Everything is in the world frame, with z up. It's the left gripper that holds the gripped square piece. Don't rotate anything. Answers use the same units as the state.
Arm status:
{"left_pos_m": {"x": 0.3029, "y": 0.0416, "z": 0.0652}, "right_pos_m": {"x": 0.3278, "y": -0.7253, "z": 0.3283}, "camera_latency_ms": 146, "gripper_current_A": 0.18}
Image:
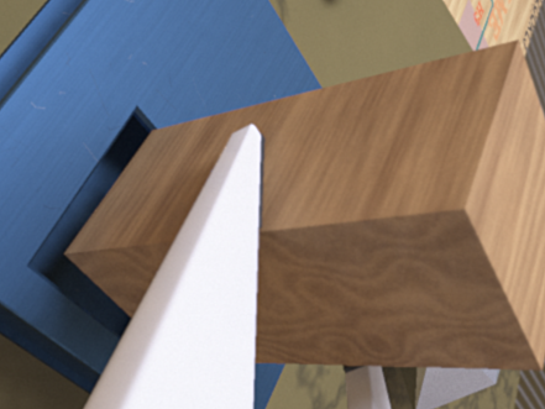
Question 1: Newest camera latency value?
146 ms
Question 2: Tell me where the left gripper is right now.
{"x": 0.3029, "y": 0.0416, "z": 0.0652}
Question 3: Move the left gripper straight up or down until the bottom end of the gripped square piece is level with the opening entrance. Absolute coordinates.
{"x": 0.3029, "y": 0.0416, "z": 0.0629}
